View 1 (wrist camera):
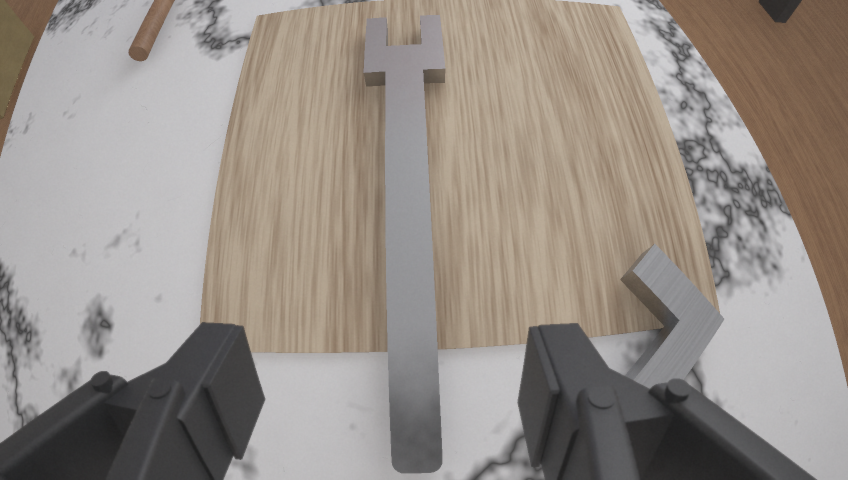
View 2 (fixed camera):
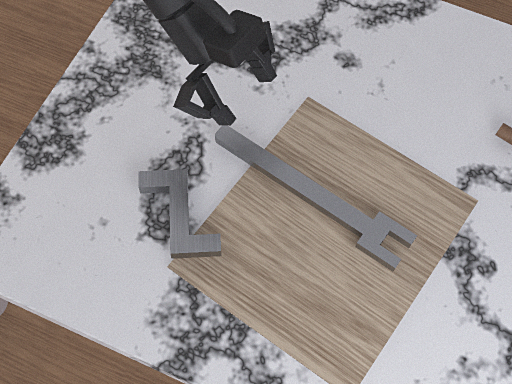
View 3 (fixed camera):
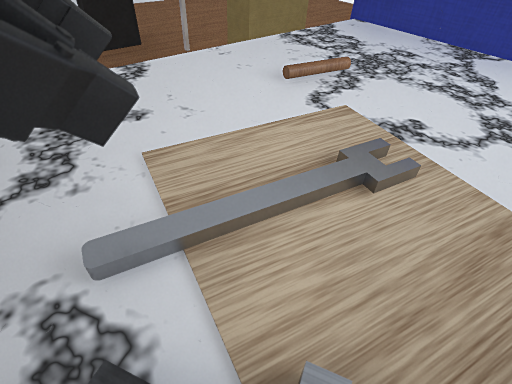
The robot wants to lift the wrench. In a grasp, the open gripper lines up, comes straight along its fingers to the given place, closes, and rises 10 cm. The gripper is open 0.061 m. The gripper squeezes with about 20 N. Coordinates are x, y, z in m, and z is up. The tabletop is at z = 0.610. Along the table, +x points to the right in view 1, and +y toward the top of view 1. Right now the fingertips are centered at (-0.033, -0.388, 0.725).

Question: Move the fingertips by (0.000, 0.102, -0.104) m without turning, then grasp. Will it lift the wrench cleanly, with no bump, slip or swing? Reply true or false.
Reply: true

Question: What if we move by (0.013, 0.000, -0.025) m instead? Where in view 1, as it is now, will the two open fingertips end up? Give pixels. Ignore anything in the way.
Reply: (333, 373) and (549, 370)

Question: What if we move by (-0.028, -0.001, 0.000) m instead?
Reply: (159, 359) and (397, 374)

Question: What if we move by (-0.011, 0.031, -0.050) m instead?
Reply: (287, 289) and (457, 289)

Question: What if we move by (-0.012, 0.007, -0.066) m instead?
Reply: (293, 357) and (454, 359)

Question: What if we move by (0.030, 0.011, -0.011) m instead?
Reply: (387, 327) and (620, 320)

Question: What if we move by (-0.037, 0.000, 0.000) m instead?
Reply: (133, 351) and (356, 367)

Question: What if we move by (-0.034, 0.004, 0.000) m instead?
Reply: (144, 339) and (371, 352)

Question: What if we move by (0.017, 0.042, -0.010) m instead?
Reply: (342, 213) and (564, 211)
